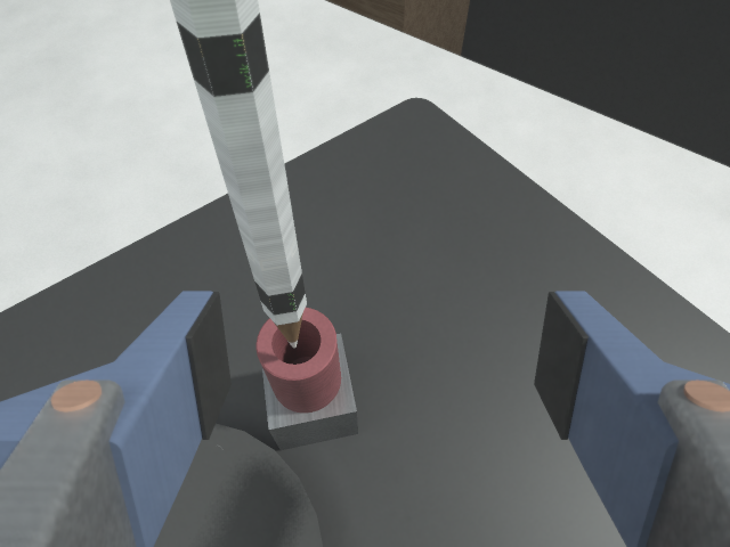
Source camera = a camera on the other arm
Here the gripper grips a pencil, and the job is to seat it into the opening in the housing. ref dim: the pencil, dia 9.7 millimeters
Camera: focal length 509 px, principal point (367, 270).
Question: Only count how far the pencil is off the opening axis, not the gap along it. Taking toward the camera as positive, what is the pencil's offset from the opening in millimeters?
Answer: 4.5 mm
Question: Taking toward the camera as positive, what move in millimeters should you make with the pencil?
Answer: -4.5 mm
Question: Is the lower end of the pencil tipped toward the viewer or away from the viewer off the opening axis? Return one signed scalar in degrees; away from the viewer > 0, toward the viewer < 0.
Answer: -1
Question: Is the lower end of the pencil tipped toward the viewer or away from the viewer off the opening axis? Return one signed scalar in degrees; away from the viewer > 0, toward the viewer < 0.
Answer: -1
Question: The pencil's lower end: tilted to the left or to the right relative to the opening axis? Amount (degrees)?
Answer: 1° left
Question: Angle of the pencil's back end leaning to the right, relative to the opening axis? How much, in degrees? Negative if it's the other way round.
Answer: +1
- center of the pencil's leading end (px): (294, 346)
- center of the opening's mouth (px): (296, 341)
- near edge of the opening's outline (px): (302, 363)
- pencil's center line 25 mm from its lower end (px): (282, 293)
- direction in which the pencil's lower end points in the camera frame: [-0.01, 0.57, 0.82]
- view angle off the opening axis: 26°
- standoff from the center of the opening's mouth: 6.8 mm
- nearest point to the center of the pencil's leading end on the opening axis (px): (293, 330)
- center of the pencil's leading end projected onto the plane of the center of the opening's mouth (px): (297, 357)
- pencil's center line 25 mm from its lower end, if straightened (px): (280, 296)
